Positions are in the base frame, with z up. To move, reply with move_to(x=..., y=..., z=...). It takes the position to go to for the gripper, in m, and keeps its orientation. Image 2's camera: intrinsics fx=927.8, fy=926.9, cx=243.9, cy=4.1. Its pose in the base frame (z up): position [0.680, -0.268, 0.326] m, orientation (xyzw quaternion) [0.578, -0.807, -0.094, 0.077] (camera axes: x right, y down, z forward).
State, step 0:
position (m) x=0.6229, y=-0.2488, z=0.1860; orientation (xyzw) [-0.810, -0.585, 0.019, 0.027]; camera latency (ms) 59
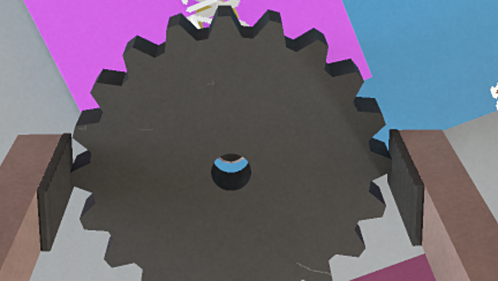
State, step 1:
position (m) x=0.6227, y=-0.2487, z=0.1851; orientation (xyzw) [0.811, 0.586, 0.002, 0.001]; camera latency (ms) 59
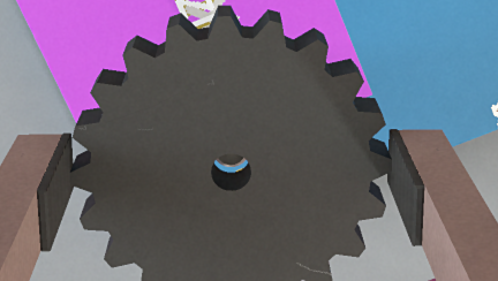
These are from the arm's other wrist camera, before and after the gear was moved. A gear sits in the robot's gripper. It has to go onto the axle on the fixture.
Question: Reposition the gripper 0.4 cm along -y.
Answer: move_to(x=0.6227, y=-0.2527, z=0.1851)
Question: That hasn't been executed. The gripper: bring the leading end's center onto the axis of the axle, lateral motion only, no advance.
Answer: move_to(x=0.6227, y=-0.2487, z=0.1851)
